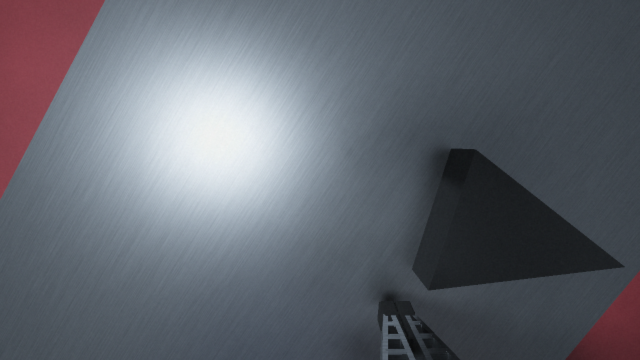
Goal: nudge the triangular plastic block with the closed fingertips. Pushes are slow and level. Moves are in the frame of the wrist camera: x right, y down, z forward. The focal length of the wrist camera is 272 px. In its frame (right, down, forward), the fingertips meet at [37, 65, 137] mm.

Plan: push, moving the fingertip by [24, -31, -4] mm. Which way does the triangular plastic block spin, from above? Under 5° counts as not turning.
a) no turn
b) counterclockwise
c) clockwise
c
